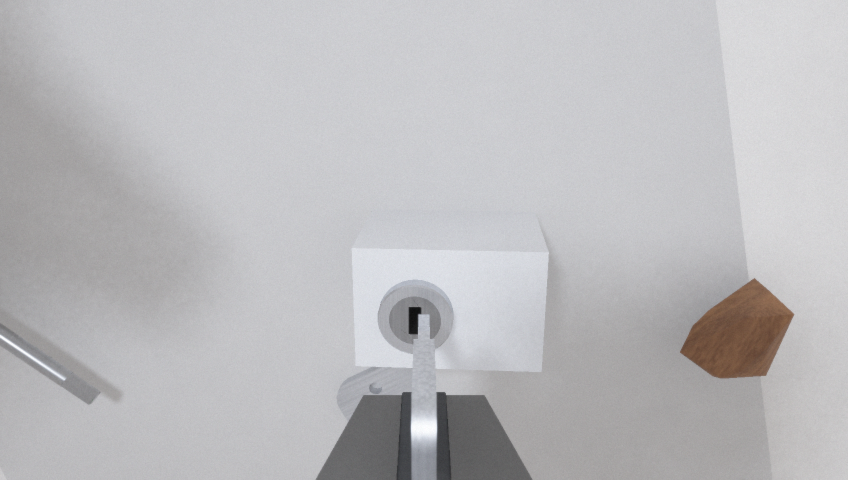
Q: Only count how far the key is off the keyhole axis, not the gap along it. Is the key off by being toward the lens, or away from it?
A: Toward the lens, 4.3 mm.
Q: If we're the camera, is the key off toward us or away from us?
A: toward us
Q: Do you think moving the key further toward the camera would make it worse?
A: Yes
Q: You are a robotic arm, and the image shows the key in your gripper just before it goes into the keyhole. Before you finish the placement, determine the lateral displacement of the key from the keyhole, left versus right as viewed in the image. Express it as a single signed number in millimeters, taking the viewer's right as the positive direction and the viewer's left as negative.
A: +2.0 mm
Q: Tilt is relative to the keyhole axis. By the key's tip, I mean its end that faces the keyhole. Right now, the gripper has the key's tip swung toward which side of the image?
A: Left
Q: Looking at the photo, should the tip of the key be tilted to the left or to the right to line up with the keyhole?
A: To the right.
